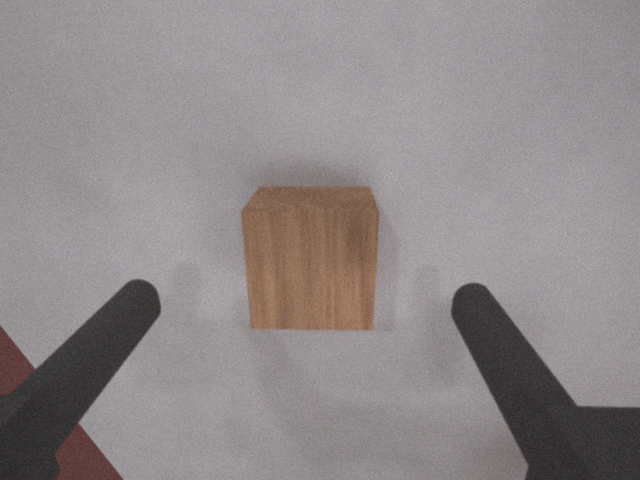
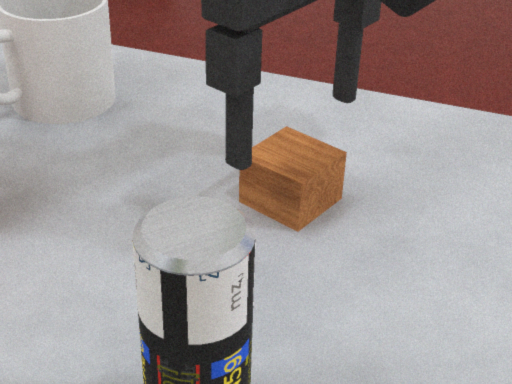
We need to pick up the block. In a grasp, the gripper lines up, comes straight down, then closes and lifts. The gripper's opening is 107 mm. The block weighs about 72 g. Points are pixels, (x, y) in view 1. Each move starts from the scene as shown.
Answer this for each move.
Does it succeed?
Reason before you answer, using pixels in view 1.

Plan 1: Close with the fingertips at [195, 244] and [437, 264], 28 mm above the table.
Way in: clear.
The fingers overlap it by 13 mm from their tips.
Width at the pads: 53 mm
Once gripped, the pads press on it about 5° from head-on.
Weight: about 72 g
Center of mass: [313, 254], 4 mm horizontally from the middle of where it's gripped
The pads can hold that.
Answer: Yes.

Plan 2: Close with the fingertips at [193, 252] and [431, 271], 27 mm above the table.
Way in: clear.
The fingers overlap it by 13 mm from their tips.
Width at the pads: 54 mm
Once gripped, the pads press on it about 5° from head-on.
Weight: about 72 g
Center of mass: [313, 254], 1 mm horizontally from the middle of where it's gripped
The pads can hold that.
Answer: Yes.

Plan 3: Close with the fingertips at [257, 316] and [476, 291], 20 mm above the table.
Way in: clear.
The fingers overlap it by 20 mm from their tips.
They only catch its edge, so the first finger pushes it aside.
Answer: No.
